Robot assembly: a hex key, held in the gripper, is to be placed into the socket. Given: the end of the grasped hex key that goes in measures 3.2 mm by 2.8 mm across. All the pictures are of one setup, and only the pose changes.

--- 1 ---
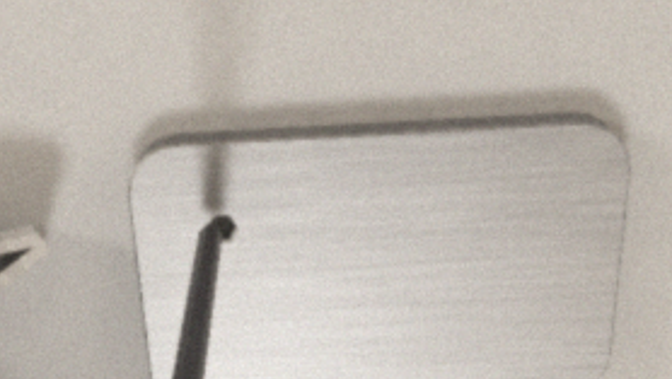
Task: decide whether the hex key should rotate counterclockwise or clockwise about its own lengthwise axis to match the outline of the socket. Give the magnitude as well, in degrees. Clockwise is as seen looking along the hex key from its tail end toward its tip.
17 degrees counterclockwise
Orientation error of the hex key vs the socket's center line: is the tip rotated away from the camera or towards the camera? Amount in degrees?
0 degrees
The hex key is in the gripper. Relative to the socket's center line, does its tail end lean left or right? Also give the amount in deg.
0 degrees

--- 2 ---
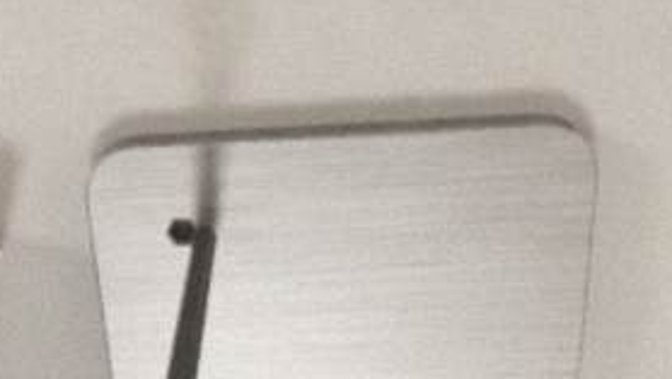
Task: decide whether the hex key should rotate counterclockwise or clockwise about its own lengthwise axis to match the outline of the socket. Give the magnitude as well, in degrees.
0 degrees
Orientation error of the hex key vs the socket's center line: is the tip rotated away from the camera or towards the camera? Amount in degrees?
0 degrees
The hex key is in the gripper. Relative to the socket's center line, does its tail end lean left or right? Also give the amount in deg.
0 degrees
